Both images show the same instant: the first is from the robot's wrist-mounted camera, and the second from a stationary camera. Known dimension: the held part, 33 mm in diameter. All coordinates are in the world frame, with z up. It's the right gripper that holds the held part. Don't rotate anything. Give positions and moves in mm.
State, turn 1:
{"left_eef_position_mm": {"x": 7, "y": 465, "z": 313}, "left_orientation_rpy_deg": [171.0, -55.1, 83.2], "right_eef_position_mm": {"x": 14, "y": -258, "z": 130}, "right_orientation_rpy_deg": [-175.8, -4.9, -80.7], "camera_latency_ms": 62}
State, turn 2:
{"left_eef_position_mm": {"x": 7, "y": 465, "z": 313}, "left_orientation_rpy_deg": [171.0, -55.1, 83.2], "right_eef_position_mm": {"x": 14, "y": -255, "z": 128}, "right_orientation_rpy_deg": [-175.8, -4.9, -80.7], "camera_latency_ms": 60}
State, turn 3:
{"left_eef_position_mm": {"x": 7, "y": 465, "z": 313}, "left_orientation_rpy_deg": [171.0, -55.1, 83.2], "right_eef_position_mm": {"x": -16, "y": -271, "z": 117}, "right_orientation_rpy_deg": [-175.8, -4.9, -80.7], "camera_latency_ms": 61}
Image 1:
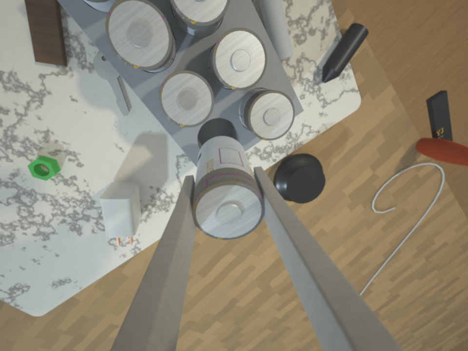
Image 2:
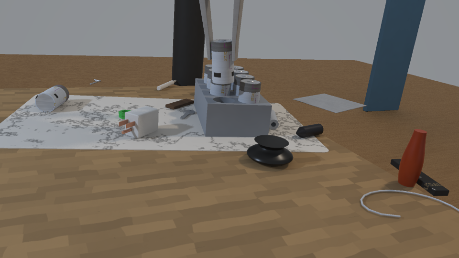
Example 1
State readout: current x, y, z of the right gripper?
{"x": -16, "y": -271, "z": 117}
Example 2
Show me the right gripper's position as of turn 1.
{"x": 14, "y": -258, "z": 130}
